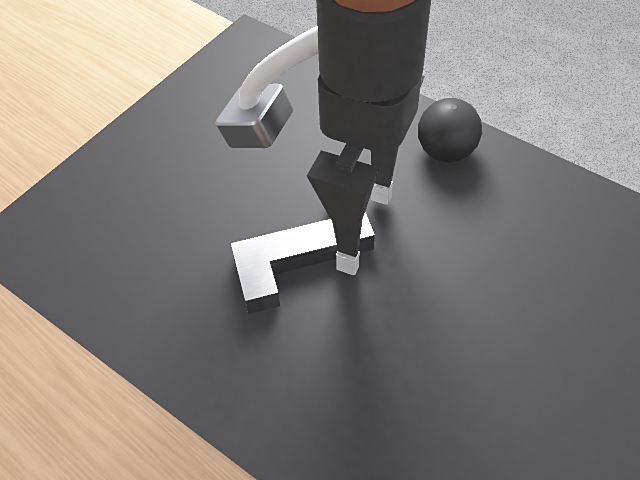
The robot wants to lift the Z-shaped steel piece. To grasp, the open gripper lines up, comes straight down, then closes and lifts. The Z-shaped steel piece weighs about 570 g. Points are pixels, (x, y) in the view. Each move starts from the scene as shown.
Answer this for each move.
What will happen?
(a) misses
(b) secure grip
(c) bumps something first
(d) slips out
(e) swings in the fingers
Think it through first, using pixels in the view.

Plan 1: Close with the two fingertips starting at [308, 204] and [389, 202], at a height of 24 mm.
Way in: clear.
Between the pads: nothing. They close 4 mm short of it.
Answer: a

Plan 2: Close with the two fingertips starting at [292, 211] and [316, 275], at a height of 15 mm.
Way in: clear.
The fingers overlap it by 4 mm from their tips.
Width at the pads: 23 mm
Once gripped, the pads press on it head-on.
Weight: about 570 g
Center of mass: [303, 246], 1 mm horizontally from the middle of where it's gripped
The pads can hold that.
Answer: b

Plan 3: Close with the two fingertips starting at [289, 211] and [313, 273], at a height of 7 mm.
Way in: clear.
The fingers overlap it by 12 mm from their tips.
Width at the pads: 23 mm
Once gripped, the pads press on it head-on.
Weight: about 570 g
Center of mass: [303, 246], 0 mm horizontally from the middle of where it's gripped
The pads can hold that.
Answer: b

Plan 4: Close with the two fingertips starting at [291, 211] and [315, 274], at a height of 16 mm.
Way in: clear.
The fingers overlap it by 4 mm from their tips.
Width at the pads: 23 mm
Once gripped, the pads press on it head-on.
Weight: about 570 g
Center of mass: [303, 246], 1 mm horizontally from the middle of where it's gripped
The pads can hold that.
Answer: b

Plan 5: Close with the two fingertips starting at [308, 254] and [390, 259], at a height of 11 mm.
Way in: a finger hits the Z-shaped steel piece at [307, 240].
Answer: c
